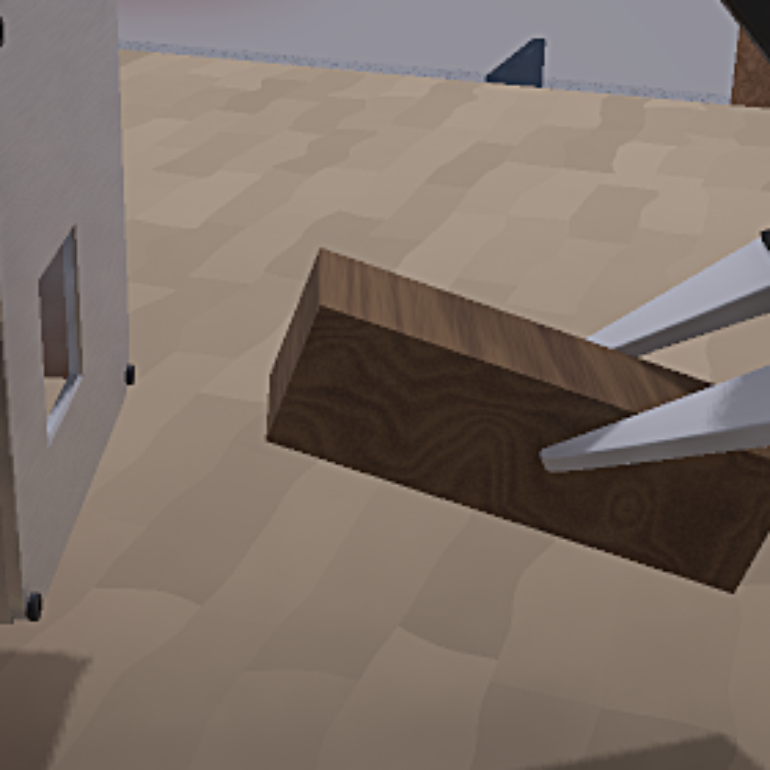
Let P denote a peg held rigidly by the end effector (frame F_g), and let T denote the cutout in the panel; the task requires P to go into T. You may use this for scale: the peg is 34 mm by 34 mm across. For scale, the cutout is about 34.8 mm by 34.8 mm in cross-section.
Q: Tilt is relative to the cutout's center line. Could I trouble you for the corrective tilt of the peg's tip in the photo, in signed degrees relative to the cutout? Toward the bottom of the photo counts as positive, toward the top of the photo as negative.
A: +17°
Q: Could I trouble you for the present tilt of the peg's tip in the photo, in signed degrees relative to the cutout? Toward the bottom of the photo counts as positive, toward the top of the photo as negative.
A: -17°
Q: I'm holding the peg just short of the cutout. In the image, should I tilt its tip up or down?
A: Down
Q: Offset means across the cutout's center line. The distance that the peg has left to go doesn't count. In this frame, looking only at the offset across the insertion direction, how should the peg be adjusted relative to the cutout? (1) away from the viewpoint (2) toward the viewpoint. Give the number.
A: 2
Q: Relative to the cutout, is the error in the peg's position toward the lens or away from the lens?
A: Away from the lens
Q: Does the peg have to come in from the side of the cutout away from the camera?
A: Yes
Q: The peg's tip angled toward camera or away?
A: toward
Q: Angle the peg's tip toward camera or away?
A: away
